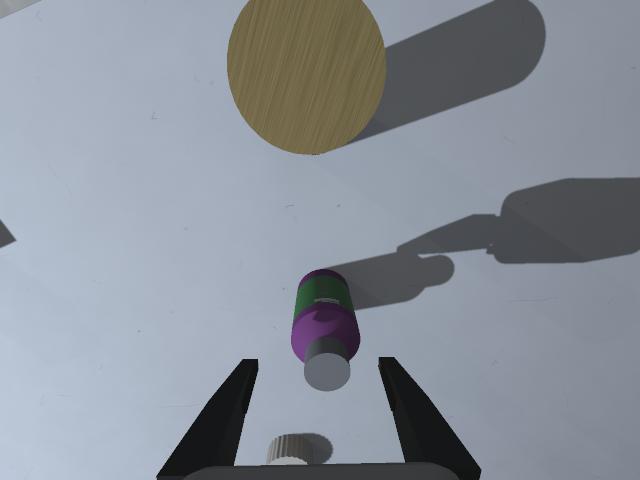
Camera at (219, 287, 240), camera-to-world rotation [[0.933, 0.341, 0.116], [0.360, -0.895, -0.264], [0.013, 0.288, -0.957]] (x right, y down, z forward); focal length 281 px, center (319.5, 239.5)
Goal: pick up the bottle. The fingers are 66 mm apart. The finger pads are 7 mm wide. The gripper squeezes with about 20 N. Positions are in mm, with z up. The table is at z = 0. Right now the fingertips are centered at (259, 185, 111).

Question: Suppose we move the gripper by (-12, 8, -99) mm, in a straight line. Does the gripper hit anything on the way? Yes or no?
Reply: Yes

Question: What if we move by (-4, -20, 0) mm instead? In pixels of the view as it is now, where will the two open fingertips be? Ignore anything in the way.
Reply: (241, 389) and (358, 387)

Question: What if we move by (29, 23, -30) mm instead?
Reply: (322, 315) and (424, 314)

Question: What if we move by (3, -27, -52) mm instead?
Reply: (264, 343) and (352, 342)

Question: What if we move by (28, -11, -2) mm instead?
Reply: (300, 389) and (414, 387)
